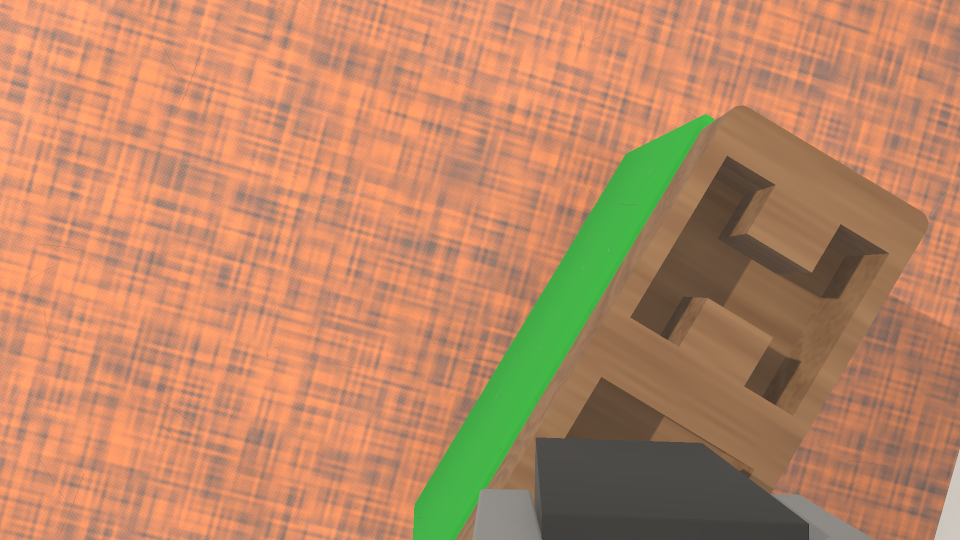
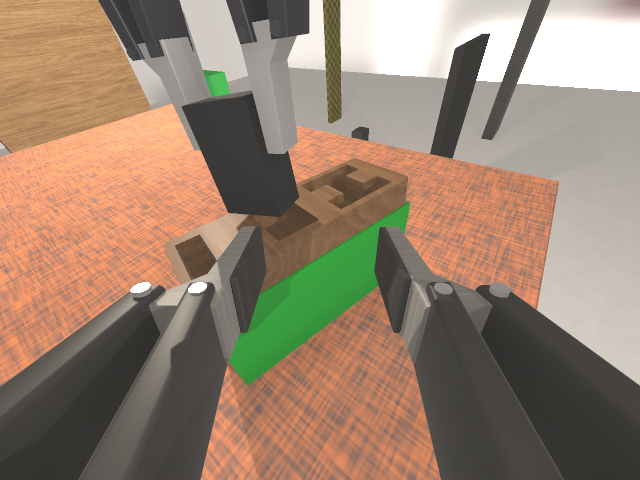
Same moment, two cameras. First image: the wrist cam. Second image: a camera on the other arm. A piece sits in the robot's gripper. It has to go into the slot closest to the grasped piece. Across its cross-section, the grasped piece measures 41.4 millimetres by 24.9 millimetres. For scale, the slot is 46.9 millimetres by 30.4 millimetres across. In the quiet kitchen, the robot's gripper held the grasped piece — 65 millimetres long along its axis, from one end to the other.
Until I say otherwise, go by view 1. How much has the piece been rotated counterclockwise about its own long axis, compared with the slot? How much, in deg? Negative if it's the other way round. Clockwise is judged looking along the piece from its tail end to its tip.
+30

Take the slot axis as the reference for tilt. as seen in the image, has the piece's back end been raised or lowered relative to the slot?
it's been raised.

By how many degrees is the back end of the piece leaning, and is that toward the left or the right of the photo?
4°, toward the left.

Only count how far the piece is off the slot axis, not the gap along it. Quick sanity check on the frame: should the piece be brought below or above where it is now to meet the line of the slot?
Above

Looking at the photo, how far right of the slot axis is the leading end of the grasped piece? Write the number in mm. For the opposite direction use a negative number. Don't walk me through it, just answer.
-9.7
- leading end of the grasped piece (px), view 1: (617, 490)
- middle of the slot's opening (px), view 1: (648, 472)
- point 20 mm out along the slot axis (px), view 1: (669, 496)
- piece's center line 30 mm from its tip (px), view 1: (637, 528)
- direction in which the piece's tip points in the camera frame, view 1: [0.07, 0.06, 1.00]
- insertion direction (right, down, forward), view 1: [0.00, 0.02, 1.00]
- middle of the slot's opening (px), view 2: (280, 215)
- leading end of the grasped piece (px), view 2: (263, 205)
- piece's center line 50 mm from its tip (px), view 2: (236, 125)
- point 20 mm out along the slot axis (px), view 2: (273, 188)
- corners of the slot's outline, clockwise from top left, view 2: (246, 211), (282, 195), (319, 219), (278, 241)
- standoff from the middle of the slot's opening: 8.0 mm
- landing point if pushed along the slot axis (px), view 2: (267, 215)
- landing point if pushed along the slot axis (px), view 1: (611, 480)

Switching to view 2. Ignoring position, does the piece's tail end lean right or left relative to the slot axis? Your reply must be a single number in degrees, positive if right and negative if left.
-2

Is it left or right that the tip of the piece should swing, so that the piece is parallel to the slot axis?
left
